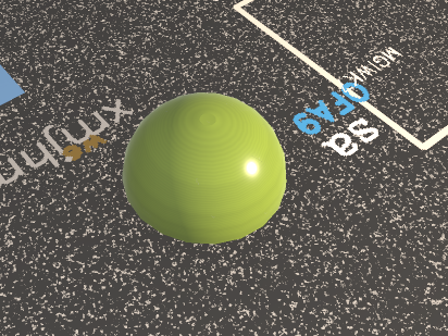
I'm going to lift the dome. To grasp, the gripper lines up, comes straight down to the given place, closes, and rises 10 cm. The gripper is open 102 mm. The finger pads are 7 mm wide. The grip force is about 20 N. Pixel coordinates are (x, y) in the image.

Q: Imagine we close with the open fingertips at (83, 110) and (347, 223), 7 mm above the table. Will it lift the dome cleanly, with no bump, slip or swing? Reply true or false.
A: true
